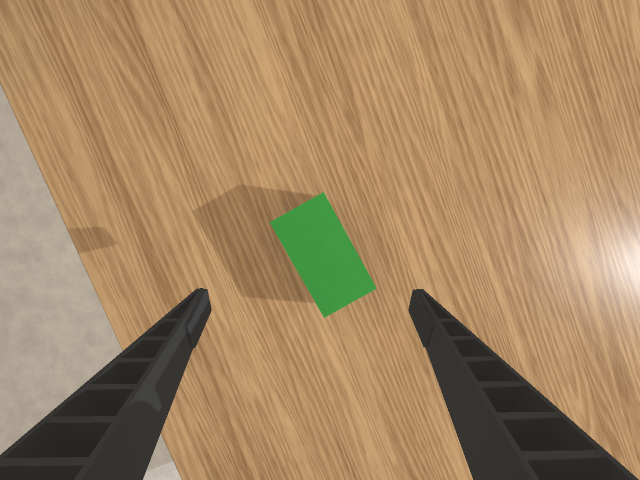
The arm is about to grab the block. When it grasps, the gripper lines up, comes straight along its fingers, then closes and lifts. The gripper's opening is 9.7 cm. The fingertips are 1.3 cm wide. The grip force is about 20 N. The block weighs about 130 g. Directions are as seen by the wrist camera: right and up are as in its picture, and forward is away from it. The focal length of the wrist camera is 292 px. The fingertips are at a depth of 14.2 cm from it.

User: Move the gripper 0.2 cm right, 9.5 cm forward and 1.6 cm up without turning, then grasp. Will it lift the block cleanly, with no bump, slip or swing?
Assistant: Yes

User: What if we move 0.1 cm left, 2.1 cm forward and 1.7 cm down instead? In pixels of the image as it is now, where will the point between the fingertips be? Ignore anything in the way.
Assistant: (310, 322)

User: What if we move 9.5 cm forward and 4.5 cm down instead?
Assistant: (314, 331)

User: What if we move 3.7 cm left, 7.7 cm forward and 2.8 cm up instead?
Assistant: (265, 241)

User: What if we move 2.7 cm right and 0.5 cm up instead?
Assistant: (366, 288)
